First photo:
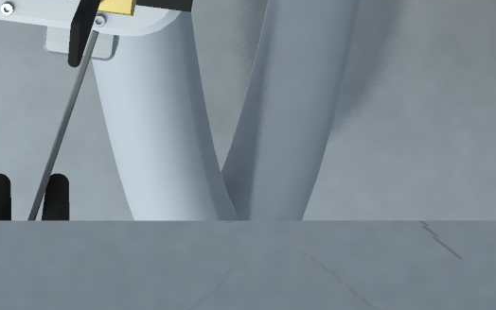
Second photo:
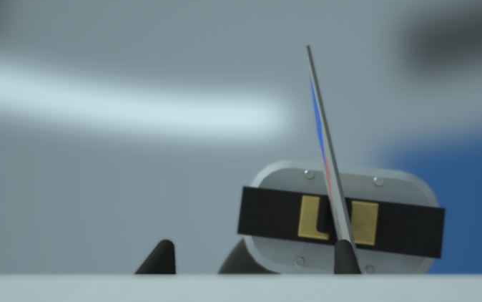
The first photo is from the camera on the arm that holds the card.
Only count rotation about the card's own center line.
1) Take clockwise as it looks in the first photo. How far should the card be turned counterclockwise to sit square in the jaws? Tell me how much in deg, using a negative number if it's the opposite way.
+19
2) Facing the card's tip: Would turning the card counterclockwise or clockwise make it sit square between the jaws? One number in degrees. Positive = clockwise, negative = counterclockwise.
+19
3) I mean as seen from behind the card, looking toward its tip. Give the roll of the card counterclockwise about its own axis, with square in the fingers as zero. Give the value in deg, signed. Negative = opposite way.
-19
